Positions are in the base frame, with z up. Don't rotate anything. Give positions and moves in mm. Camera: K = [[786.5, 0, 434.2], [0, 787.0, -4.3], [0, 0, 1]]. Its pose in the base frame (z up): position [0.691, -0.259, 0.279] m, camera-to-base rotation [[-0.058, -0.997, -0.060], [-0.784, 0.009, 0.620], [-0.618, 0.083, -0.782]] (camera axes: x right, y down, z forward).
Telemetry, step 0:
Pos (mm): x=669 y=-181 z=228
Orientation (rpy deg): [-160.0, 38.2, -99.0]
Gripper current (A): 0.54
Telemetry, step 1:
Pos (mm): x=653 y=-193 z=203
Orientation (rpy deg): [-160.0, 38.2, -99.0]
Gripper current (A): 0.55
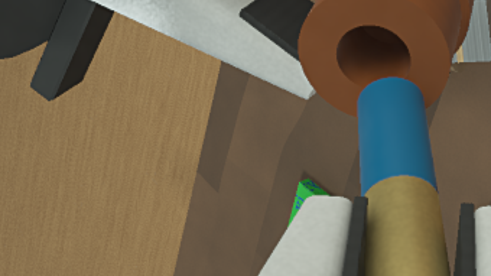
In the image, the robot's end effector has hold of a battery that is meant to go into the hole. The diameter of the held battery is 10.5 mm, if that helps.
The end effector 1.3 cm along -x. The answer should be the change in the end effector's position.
x=-13 y=0 z=0

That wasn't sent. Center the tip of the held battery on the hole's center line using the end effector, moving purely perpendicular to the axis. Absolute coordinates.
x=660 y=-193 z=206

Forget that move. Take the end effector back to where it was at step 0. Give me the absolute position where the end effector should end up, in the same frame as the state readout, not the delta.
x=669 y=-181 z=228
